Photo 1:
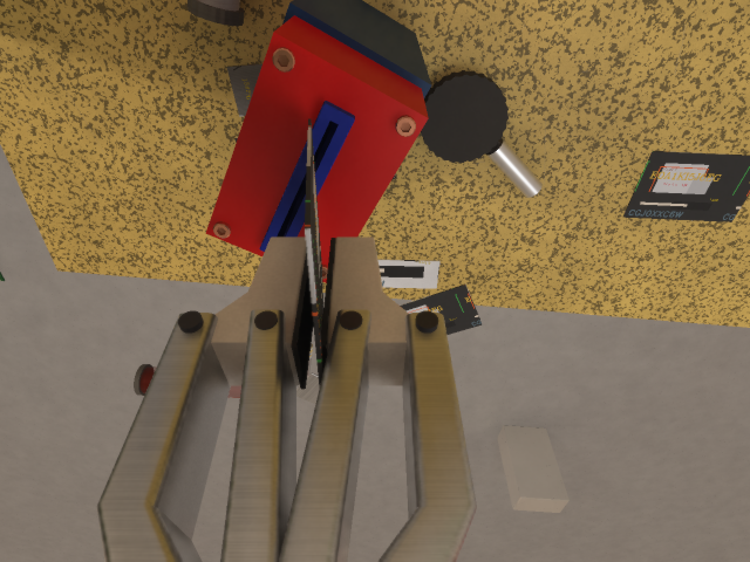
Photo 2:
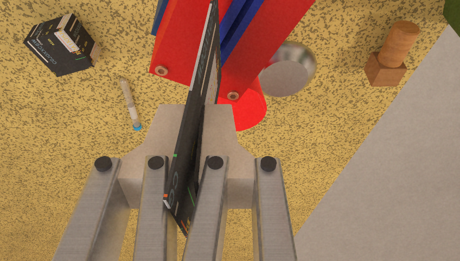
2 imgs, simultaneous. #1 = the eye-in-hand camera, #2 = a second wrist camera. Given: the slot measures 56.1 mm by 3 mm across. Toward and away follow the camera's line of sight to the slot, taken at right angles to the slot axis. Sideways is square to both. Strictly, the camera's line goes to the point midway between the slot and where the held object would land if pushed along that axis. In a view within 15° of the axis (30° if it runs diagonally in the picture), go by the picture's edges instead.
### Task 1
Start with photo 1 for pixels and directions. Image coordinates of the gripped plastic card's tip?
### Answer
(315, 197)
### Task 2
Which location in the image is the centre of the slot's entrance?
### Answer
(302, 191)
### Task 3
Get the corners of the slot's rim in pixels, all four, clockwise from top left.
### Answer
(330, 120), (338, 124), (279, 249), (272, 246)
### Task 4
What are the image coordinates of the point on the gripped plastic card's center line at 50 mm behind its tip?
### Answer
(317, 266)
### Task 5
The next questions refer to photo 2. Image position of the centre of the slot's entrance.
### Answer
(230, 33)
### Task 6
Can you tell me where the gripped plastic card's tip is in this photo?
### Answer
(218, 37)
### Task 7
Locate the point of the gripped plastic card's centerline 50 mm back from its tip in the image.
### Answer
(200, 130)
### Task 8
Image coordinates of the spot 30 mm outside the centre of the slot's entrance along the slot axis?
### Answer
(232, 77)
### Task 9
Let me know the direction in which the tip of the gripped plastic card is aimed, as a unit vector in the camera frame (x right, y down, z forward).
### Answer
[0.12, -0.85, 0.51]
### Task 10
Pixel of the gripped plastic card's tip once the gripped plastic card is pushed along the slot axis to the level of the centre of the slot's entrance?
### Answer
(218, 32)
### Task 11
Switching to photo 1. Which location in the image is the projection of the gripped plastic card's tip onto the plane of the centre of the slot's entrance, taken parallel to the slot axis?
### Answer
(316, 193)
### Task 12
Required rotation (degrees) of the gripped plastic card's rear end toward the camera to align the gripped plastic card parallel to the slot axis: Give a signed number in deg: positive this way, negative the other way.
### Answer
-9
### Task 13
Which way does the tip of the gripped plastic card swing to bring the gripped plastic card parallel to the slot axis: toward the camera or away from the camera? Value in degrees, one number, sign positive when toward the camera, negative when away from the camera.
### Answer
9
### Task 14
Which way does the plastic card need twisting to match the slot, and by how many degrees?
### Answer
Clockwise, 28°
